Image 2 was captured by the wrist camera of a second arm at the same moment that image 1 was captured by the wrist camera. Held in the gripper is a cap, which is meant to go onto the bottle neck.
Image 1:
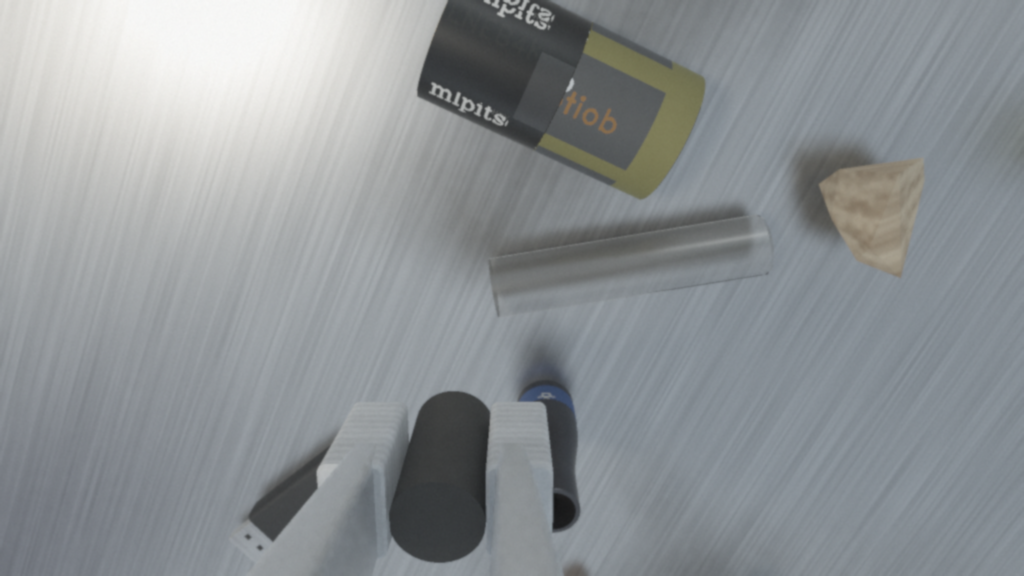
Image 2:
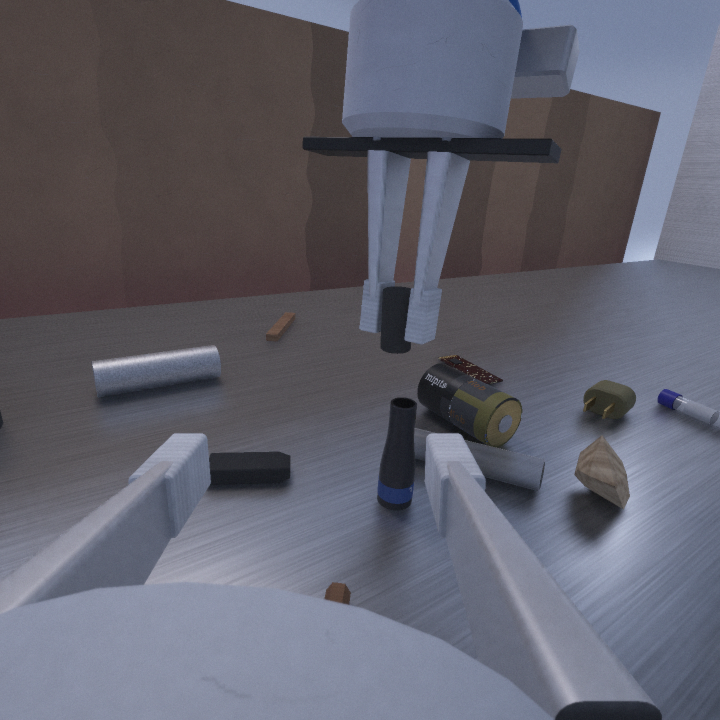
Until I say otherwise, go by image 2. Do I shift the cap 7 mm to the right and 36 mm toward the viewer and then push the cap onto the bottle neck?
Yes. It's already straight, so go ahead.
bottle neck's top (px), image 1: (554, 511)
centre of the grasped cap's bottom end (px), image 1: (455, 424)
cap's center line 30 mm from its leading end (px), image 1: (437, 520)
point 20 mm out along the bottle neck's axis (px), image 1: (559, 570)
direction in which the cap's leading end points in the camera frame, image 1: [0.02, -0.34, 0.94]
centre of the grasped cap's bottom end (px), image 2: (395, 348)
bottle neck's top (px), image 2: (403, 402)
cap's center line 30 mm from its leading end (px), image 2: (398, 291)
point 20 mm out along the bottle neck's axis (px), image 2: (407, 362)
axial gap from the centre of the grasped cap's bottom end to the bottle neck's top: 13 mm
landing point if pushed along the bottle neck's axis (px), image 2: (393, 371)
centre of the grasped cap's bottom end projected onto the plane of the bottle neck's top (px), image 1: (459, 395)
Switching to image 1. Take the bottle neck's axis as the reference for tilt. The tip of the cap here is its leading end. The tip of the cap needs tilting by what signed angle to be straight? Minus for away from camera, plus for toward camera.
-2°
